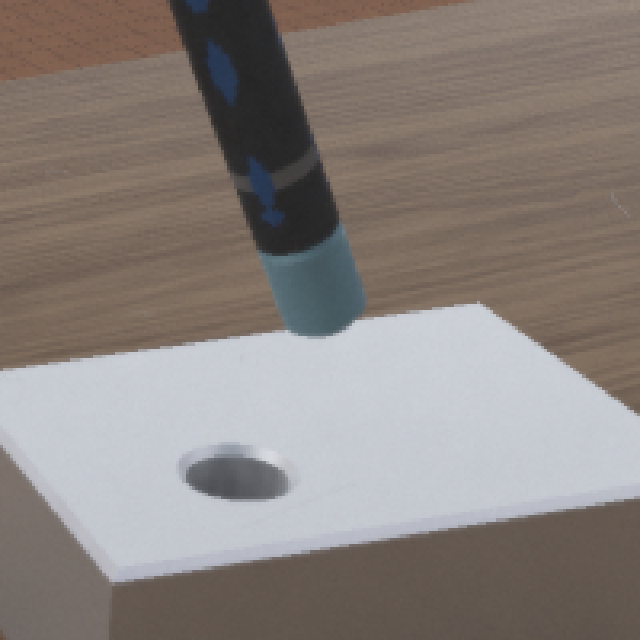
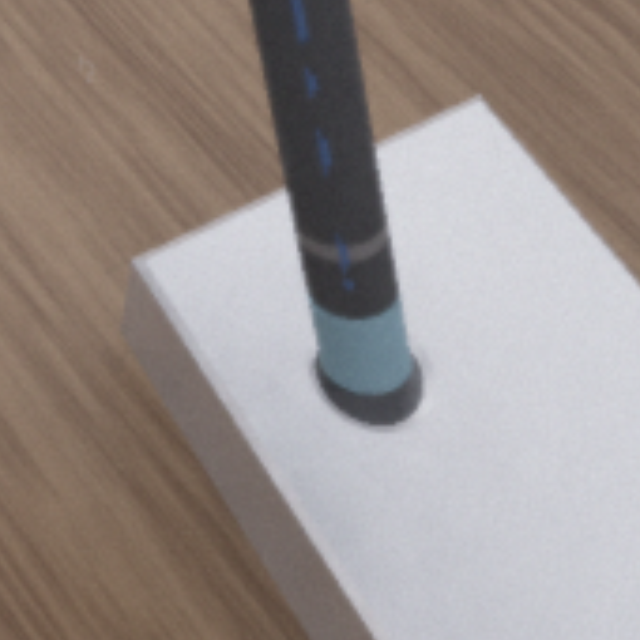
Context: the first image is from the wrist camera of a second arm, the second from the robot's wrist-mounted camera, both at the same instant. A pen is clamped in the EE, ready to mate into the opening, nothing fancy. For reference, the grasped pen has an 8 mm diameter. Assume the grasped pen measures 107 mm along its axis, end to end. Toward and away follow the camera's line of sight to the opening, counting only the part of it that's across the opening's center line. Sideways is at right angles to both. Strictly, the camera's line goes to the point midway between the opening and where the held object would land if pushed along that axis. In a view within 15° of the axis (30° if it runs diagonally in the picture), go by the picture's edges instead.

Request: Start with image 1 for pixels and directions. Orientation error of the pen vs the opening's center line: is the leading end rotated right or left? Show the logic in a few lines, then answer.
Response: Leading end at (327, 318)
30 mm back along its center line: (236, 55)
If it were straight, that would be at (366, 11)
The difference has a component of 123.9 px left
At about 11.66 px/mm, that's 123.9 / 11.66 = 10.6 mm
Its back end leans asin(10.6 / 30) = 21° that way, so its leading end points right
Answer: right

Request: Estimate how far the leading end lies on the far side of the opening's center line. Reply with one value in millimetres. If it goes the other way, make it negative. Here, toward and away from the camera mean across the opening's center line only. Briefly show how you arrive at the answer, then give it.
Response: Image 1: leading end at (327, 318), opening at (238, 471)
Image 2: leading end at (366, 366), opening at (370, 370)
Let g be the gap along the axis, d the offset away from image 1's camera, and s the offset to the right in image 1
s ≈ 6.8 mm
In image 1 it looks 15.5 mm out along the axis: 0.88 g + 0.47 d - 0.01 s = 15.5
In image 2 it looks -0.4 mm across the axis (right is positive): 0.88 d + 0.48 s = -0.4
Solving: g = 19.9 mm, d = -4.2 mm
Answer: -4.2

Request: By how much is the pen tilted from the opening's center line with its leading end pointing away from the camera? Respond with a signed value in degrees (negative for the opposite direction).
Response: 13
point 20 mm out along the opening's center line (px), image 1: (257, 294)
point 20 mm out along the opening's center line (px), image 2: (404, 298)
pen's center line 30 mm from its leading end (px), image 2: (322, 126)
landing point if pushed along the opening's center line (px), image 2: (335, 433)
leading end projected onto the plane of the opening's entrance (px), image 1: (304, 498)

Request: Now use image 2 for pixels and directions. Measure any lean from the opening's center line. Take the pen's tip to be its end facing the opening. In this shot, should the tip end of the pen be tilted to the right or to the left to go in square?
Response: It should be tilted to the left.

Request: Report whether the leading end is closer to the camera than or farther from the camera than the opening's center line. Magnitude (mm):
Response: closer, 8.0 mm

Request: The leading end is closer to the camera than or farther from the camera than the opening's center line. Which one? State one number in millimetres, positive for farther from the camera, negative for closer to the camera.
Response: -8.0
